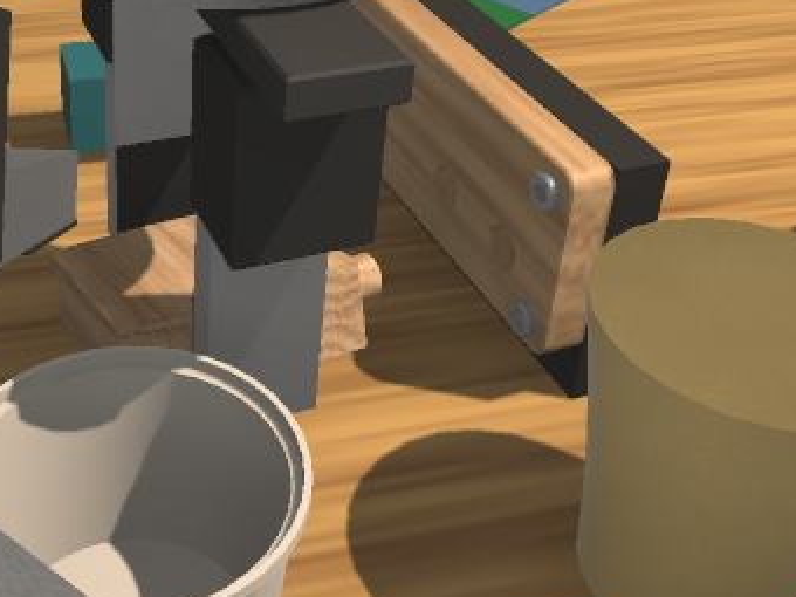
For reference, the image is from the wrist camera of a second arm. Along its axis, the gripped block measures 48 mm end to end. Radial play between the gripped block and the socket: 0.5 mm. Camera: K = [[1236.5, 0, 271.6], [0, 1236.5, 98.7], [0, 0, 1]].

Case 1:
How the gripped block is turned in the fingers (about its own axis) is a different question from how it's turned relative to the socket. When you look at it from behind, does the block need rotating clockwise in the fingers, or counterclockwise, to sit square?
clockwise

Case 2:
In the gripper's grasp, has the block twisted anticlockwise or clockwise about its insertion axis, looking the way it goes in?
Anticlockwise

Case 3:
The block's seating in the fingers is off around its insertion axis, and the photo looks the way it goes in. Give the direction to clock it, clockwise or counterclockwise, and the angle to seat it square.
clockwise, 16°

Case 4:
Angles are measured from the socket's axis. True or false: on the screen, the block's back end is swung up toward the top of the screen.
False

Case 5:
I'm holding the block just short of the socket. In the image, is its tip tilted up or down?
Up

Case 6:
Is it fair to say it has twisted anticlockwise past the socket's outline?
Yes

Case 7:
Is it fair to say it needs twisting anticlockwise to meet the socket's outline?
No

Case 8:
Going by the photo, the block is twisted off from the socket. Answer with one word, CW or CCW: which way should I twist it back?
CW

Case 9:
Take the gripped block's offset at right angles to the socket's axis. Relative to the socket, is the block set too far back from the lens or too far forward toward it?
Too far back from the lens, 6 mm.

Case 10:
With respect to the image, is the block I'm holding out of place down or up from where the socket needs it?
down

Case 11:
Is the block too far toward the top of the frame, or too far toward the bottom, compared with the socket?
Too far toward the bottom

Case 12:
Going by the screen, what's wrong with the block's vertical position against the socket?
It's low

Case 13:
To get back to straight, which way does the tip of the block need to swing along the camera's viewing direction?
Toward the camera

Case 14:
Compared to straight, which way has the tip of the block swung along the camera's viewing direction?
Away from the camera
